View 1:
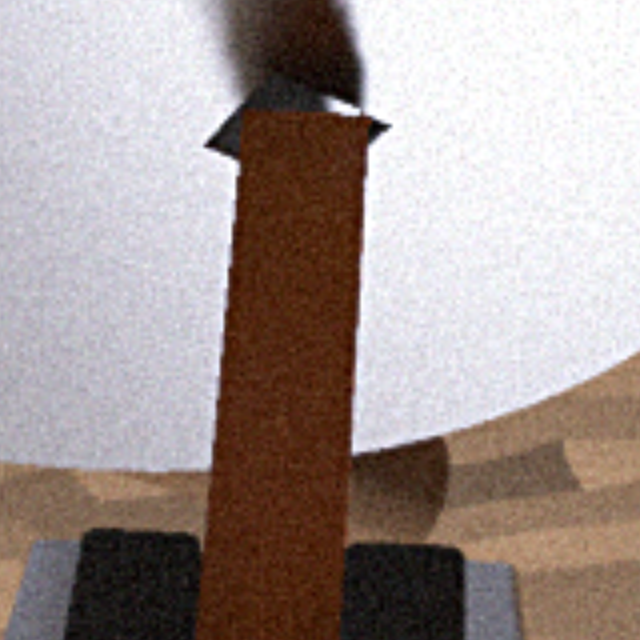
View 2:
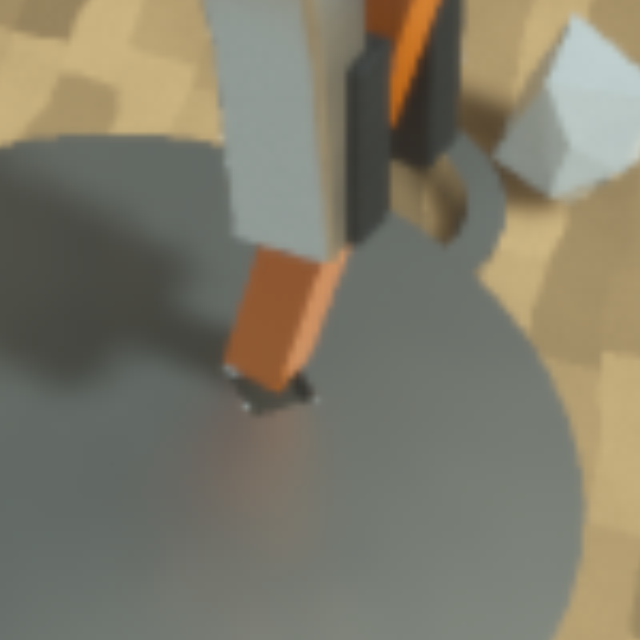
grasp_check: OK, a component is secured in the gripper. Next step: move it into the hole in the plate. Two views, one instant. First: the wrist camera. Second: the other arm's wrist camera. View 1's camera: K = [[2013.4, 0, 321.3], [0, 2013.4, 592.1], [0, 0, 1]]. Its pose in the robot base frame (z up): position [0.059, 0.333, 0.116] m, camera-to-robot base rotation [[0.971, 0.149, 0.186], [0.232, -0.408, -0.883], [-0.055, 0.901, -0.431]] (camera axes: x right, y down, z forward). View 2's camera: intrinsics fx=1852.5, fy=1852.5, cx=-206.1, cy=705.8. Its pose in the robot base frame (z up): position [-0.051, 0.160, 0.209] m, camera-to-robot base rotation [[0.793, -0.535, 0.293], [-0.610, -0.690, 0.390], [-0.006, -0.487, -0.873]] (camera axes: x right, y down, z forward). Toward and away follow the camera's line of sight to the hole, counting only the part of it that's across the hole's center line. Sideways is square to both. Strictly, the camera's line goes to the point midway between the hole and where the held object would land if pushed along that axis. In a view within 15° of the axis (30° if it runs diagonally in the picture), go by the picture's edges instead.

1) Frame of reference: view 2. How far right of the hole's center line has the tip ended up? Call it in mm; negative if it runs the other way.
-1.1
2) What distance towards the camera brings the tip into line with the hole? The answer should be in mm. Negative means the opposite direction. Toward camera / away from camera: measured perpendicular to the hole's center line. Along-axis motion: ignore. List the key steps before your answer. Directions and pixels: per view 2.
View 2: tip at (265, 361), hole at (269, 380)
View 1: tip at (306, 146), hole at (295, 135)
Let g be the gap along the axis, d the offset away from view 2's camera, and s the offset to the right in view 2
s ≈ -1.1 mm
In view 2 it looks 2.0 mm out along the axis: 0.66 g + 0.75 d = 2.0
In view 1 it looks 0.5 mm out along the axis: 0.79 g - 0.22 d + 0.58 s = 0.5
Solving: g = 1.8 mm, d = 1.1 mm
Answer: 1.1
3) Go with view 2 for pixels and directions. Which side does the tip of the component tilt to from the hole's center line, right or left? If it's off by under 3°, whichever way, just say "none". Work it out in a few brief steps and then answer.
Tip at (265, 361)
30 mm back along its center line: (329, 170)
If it were straight, that would be at (329, 170)
The difference has a component of 0.0 px left
At about 9.97 px/mm, that's 0.0 / 9.97 = 0.0 mm
Its back end leans asin(0.0 / 30) = 0° that way
Answer: none
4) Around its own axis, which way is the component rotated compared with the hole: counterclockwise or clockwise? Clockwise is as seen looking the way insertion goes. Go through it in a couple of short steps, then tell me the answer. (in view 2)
Across its tip, its midline runs from (242, 347) to (289, 374)
Matched to the hole, that would run from (253, 341) to (278, 381)
So it's rolled about 31° counterclockwise
Answer: counterclockwise
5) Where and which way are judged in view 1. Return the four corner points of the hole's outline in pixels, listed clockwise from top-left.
(272, 75), (385, 126), (317, 191), (208, 145)
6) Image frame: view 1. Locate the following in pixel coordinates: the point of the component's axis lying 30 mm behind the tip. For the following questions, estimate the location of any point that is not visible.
(273, 604)
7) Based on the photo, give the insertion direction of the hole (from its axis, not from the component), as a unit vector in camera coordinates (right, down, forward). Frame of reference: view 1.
[0.06, -0.90, 0.43]
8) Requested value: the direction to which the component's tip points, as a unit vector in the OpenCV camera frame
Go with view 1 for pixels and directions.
[0.06, -0.90, 0.43]
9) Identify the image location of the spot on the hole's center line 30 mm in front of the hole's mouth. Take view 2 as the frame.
(332, 193)
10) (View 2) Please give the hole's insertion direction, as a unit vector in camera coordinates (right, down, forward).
[0.01, 0.49, 0.87]
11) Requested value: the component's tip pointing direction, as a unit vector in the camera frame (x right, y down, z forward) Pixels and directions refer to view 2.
[0.01, 0.49, 0.87]
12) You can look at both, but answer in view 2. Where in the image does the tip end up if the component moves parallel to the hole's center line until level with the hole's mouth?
(262, 370)
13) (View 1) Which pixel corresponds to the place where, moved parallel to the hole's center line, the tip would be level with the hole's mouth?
(308, 121)
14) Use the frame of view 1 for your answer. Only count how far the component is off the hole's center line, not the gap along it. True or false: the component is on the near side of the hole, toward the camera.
True
